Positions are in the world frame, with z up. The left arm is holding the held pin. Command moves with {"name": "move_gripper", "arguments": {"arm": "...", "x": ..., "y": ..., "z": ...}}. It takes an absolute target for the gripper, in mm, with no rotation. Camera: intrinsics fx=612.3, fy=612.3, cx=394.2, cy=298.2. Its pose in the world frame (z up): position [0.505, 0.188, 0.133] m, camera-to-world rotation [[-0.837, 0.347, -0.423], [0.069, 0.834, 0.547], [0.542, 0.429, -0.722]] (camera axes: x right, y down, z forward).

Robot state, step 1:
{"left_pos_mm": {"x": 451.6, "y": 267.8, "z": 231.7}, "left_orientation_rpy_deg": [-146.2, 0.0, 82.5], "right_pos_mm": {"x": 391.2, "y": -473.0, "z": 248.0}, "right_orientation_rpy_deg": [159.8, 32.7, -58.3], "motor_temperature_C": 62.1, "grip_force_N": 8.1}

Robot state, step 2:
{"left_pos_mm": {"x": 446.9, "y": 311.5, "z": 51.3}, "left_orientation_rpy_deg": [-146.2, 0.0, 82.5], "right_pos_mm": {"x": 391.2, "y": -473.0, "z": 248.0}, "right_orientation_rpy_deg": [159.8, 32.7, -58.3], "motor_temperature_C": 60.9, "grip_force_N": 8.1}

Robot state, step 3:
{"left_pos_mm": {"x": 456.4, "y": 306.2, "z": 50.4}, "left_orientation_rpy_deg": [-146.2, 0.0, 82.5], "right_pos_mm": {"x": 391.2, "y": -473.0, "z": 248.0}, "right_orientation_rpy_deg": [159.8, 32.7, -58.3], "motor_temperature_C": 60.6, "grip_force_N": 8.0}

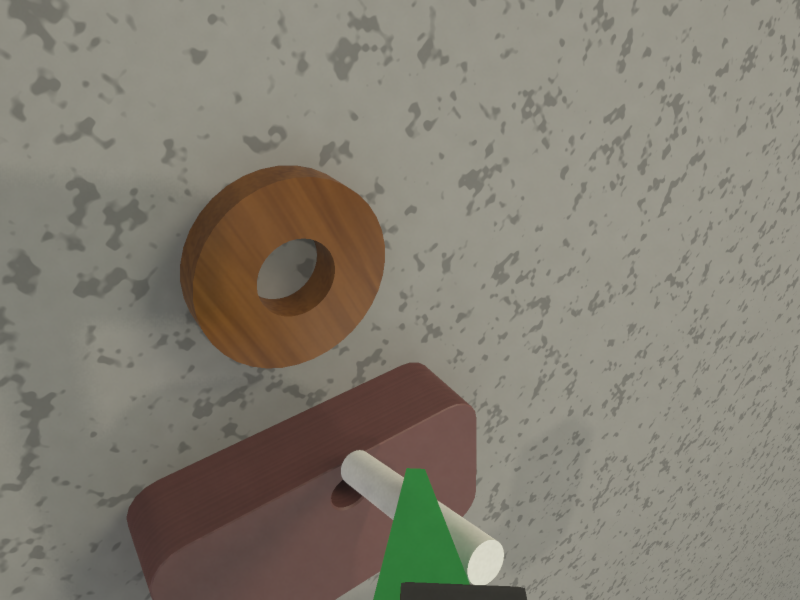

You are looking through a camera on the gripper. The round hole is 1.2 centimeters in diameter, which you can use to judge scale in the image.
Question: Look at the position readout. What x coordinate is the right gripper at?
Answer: 391.2
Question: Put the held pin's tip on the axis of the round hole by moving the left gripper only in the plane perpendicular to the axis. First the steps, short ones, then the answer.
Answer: Now at {"x": 456.4, "y": 306.2, "z": 50.4}
Move by {"x": 1.4, "y": 11.8, "z": 0.0}
x: 456.4 + 1.4 = 457.8
y: 306.2 + 11.8 = 318.0
z: 50.4 + 0.0 = 50.4
So: {"name": "move_gripper", "arguments": {"arm": "left", "x": 457.8, "y": 318.0, "z": 50.4}}
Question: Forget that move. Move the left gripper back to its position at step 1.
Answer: {"name": "move_gripper", "arguments": {"arm": "left", "x": 451.6, "y": 267.8, "z": 231.7}}
